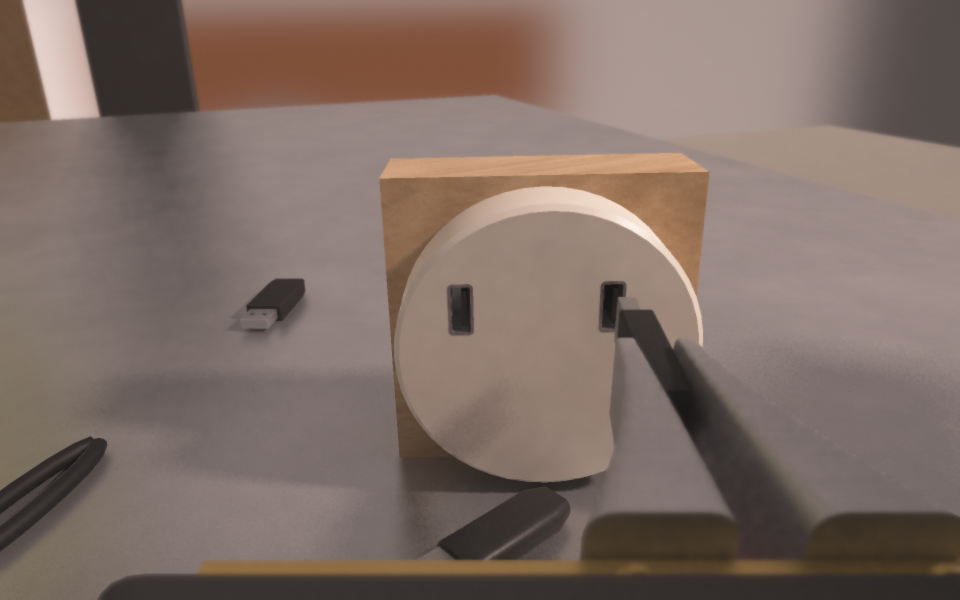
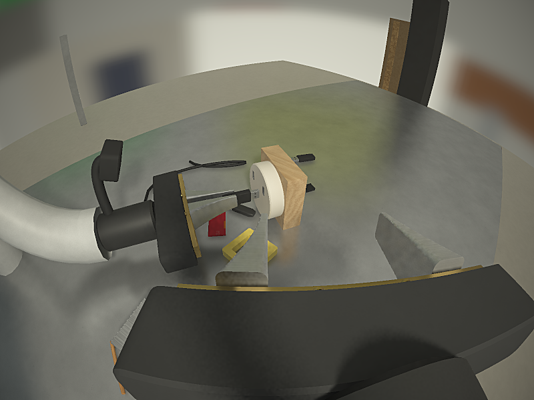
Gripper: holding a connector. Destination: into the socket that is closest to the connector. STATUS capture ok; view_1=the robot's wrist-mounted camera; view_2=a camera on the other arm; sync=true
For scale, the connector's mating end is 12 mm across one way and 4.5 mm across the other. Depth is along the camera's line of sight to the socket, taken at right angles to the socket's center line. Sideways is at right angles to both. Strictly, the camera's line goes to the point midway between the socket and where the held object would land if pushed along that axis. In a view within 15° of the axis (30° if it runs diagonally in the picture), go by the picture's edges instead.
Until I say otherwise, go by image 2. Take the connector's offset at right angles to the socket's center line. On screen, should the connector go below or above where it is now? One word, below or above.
above
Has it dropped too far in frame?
Yes
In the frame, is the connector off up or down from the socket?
down
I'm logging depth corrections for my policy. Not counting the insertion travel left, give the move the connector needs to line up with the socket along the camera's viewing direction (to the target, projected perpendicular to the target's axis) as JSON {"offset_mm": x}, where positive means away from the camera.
{"offset_mm": 1.0}
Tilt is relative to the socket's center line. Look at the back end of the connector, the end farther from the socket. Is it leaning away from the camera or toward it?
Away
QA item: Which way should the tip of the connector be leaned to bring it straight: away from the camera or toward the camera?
The tip should be leaned 2° away from the camera.
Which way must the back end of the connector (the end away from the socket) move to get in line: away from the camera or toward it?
Toward it
